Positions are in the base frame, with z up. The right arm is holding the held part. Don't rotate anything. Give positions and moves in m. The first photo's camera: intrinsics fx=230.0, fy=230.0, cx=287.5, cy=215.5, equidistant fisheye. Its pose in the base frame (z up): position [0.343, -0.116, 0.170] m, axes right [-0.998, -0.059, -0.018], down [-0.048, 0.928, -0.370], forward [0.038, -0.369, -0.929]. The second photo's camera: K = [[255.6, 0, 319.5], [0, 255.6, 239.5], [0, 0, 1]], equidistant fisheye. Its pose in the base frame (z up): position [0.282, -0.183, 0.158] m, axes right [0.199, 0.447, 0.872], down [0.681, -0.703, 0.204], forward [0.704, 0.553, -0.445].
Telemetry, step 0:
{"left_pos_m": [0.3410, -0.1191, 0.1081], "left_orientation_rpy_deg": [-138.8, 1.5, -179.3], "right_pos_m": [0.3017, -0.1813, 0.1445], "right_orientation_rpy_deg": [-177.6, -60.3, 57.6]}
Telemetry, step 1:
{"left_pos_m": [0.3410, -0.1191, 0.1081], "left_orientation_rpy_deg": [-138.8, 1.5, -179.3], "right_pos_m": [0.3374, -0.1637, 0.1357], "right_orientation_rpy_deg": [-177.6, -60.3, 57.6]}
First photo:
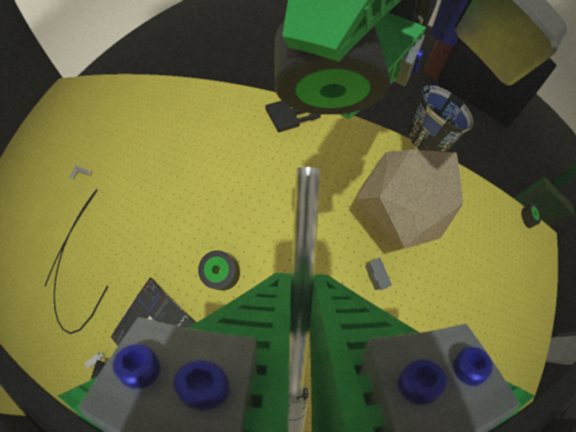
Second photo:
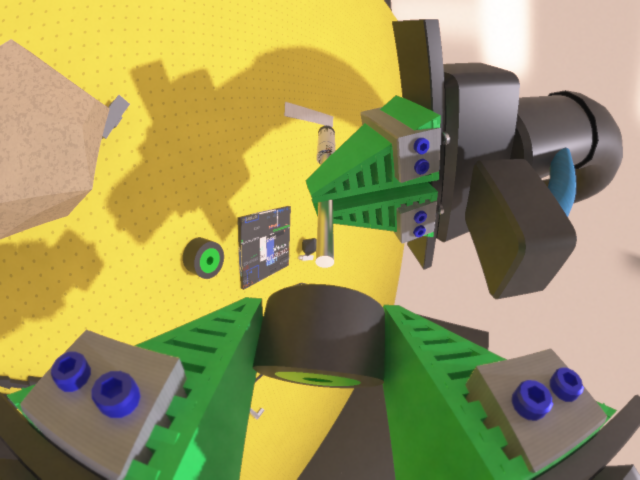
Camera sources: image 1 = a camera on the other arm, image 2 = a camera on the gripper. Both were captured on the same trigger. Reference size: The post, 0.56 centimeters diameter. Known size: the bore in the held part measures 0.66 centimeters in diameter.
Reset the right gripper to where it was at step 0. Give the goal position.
[0.3017, -0.1813, 0.1445]
